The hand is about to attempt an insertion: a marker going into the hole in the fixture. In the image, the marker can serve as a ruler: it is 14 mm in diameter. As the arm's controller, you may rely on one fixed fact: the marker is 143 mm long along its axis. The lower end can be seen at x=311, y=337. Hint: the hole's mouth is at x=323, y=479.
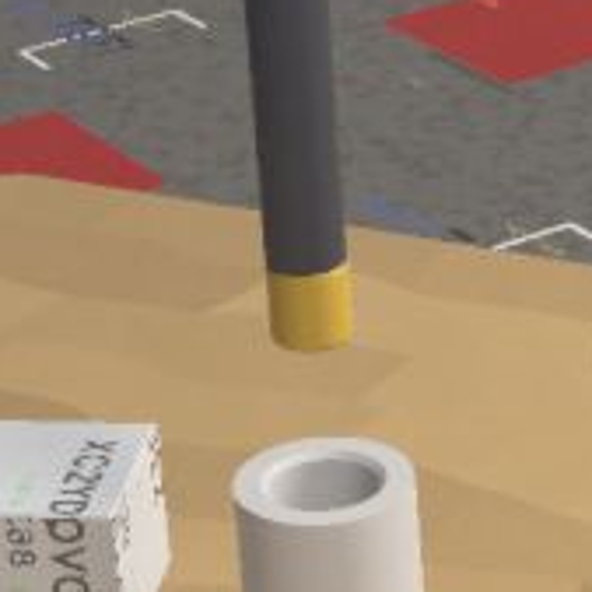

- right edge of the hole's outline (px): x=379, y=475
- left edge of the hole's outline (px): x=267, y=484
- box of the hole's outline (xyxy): [267, 453, 379, 507]
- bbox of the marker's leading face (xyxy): [276, 321, 346, 353]
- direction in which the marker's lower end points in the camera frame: [0.07, 0.96, 0.26]
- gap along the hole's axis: 27 mm
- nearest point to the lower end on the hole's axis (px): x=312, y=337
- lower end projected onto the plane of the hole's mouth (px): x=323, y=479
